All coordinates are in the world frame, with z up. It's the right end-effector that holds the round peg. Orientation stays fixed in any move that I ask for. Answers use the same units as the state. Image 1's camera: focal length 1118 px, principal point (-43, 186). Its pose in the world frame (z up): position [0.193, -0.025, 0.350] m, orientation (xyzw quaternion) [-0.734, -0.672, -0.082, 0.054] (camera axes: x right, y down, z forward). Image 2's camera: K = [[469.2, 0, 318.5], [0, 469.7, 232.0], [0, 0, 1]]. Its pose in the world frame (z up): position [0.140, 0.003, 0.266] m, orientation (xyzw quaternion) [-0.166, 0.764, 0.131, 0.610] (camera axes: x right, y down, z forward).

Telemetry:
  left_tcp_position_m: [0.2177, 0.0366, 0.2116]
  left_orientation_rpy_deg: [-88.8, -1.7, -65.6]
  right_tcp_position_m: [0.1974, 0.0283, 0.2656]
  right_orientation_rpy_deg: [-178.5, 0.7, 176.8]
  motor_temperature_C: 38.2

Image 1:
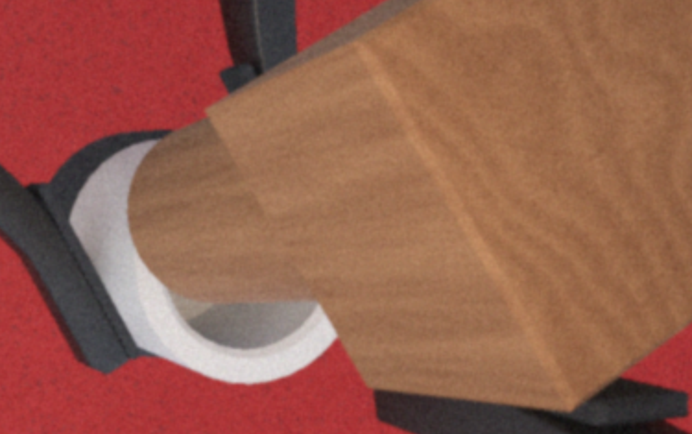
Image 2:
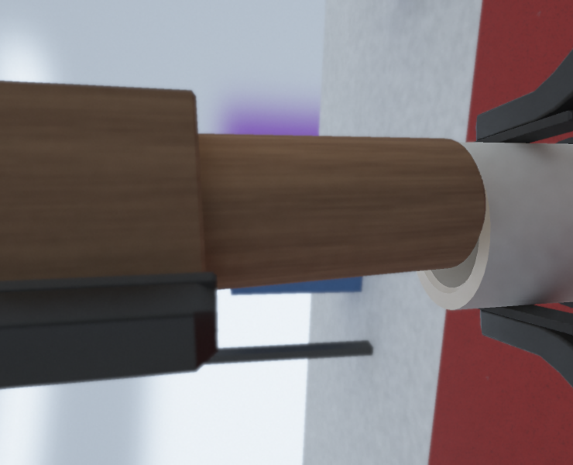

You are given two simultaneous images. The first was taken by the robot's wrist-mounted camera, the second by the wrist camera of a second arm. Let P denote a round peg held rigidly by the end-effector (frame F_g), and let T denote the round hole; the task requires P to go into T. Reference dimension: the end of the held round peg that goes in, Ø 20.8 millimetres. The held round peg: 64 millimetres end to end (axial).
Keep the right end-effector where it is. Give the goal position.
[0.1974, 0.0283, 0.2656]
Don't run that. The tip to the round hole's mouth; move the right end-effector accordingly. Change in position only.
[0.0063, 0.0067, -0.0032]
